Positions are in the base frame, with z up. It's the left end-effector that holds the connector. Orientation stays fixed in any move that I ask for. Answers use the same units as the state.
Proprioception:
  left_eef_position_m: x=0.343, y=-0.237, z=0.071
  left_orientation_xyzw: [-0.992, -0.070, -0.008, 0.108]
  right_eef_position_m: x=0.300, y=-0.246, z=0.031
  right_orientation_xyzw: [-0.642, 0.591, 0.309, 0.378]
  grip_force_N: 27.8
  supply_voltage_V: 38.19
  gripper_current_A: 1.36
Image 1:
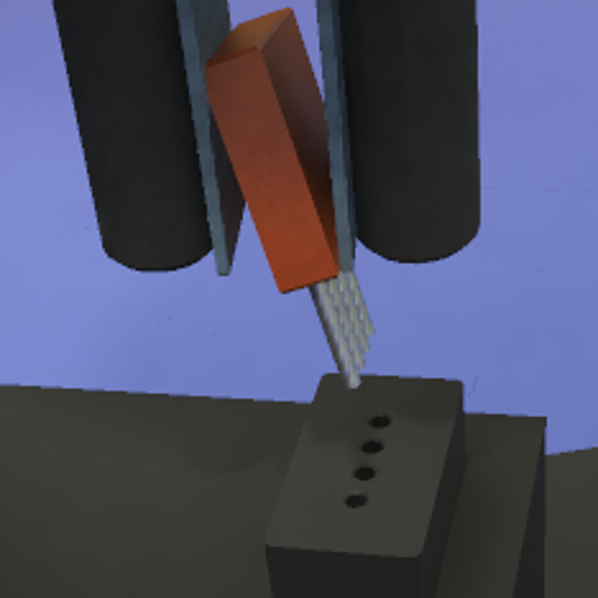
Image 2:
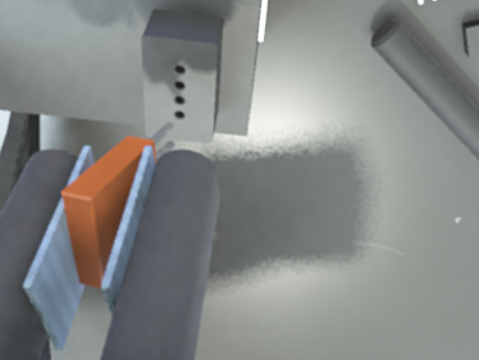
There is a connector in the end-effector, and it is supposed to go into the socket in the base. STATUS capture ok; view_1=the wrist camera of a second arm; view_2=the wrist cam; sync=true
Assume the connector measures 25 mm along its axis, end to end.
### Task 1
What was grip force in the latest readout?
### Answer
27.8 N

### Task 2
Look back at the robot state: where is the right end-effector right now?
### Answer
x=0.300, y=-0.246, z=0.031

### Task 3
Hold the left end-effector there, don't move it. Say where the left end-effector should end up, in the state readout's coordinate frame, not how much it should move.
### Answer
x=0.343, y=-0.237, z=0.071
